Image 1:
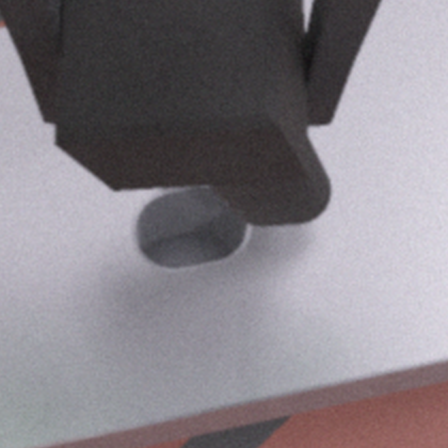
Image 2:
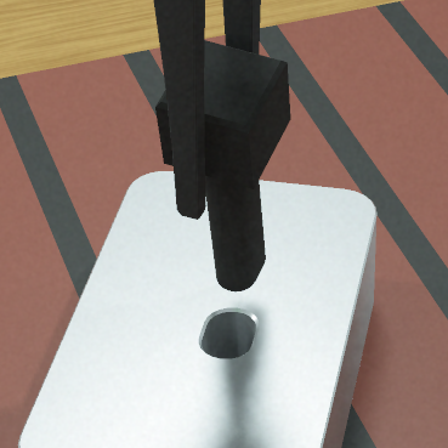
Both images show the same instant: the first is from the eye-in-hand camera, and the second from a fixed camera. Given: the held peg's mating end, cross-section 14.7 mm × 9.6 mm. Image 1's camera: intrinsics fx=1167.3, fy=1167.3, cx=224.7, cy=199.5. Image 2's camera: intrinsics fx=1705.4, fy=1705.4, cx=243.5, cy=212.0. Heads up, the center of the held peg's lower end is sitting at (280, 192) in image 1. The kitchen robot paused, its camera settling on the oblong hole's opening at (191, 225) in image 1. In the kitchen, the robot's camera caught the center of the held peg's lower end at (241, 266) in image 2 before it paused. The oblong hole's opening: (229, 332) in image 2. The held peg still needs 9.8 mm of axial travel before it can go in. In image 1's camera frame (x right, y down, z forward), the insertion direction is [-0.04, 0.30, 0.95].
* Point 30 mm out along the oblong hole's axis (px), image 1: (194, 158)
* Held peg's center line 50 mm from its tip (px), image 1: (198, 74)
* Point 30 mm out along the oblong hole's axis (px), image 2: (225, 230)
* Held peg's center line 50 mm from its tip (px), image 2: (226, 126)
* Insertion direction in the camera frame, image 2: [0.02, 0.80, 0.60]
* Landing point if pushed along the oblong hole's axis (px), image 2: (241, 298)
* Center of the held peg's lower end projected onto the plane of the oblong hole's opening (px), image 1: (274, 212)
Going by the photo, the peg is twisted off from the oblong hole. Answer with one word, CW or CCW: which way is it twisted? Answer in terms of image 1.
CW
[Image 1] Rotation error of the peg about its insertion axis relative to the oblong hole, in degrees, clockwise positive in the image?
+12.0
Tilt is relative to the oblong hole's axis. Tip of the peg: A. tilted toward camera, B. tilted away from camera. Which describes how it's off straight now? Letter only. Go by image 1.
B
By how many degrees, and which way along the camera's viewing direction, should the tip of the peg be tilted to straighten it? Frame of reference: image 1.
6.1° toward the camera
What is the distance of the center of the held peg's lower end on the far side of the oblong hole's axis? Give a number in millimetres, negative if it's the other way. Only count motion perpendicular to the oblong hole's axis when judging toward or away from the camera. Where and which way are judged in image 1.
+4
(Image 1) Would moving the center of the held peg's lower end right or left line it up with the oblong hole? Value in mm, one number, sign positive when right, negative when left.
-12
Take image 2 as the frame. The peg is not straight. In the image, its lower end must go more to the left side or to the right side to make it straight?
left
